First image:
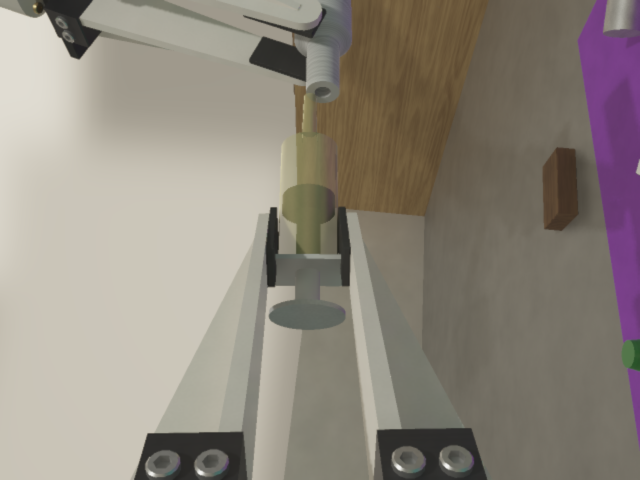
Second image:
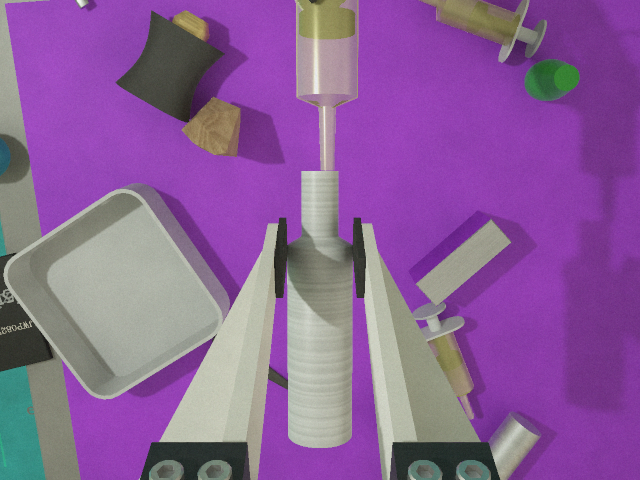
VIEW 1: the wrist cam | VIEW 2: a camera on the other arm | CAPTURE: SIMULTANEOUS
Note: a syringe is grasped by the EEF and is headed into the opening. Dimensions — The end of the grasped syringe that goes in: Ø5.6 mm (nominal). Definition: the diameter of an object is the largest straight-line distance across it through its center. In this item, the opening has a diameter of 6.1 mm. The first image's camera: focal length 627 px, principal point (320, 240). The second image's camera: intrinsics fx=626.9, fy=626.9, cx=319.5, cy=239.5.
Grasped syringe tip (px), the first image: (310, 96)
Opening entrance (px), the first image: (322, 92)
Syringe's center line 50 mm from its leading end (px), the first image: (308, 214)
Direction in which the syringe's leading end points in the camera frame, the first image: [0.00, -0.89, 0.45]
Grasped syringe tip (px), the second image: (327, 170)
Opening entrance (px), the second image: (320, 170)
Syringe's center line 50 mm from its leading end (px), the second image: (327, 11)
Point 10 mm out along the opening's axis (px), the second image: (320, 140)
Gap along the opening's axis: 0 mm
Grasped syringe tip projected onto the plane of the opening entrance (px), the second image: (327, 170)
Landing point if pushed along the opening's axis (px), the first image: (310, 96)
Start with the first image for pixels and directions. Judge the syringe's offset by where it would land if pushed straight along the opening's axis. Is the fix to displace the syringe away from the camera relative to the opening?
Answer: No
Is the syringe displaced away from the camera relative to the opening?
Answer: Yes
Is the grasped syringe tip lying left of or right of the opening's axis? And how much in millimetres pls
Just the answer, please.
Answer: Left, 5 mm
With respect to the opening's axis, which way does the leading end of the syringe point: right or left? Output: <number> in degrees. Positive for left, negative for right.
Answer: 0
